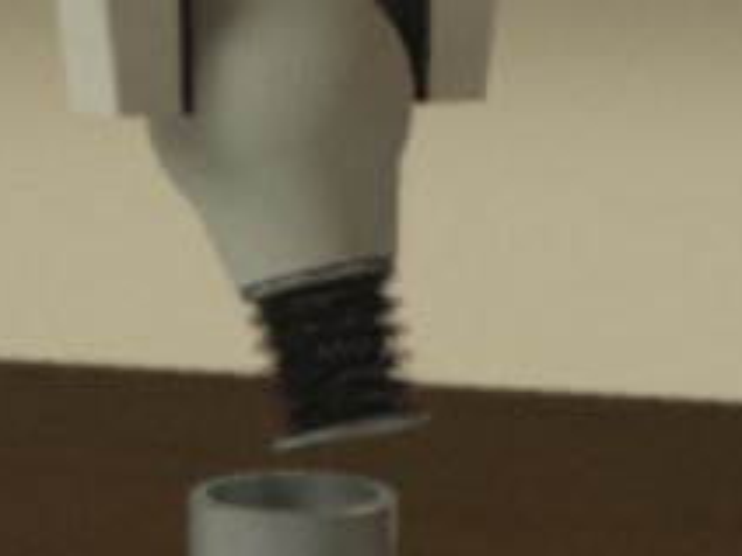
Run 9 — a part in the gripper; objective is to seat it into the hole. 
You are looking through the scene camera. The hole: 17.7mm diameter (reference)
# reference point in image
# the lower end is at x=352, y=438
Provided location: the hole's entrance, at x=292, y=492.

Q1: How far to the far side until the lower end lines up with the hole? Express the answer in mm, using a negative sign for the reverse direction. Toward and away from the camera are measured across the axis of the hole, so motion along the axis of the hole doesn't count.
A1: -2.2
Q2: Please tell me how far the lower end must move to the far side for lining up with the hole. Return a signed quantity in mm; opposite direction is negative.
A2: -2.2
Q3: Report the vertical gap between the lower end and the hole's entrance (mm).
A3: 5.2
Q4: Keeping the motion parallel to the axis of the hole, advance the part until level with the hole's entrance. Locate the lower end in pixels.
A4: x=352, y=488
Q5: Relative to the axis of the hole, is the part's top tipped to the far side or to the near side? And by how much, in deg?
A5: 12° to the far side
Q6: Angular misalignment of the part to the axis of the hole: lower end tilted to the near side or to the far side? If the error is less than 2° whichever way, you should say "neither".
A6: Near side
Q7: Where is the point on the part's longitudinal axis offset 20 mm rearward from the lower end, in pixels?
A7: x=310, y=245
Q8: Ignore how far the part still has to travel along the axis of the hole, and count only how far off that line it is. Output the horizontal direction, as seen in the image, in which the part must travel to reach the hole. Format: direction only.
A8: left
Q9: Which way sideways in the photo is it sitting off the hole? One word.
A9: right
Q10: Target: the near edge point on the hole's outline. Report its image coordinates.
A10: x=291, y=510
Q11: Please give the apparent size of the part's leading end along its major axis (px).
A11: 150
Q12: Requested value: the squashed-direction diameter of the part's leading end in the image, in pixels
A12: 4
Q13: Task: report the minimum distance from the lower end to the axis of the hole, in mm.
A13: 6.5
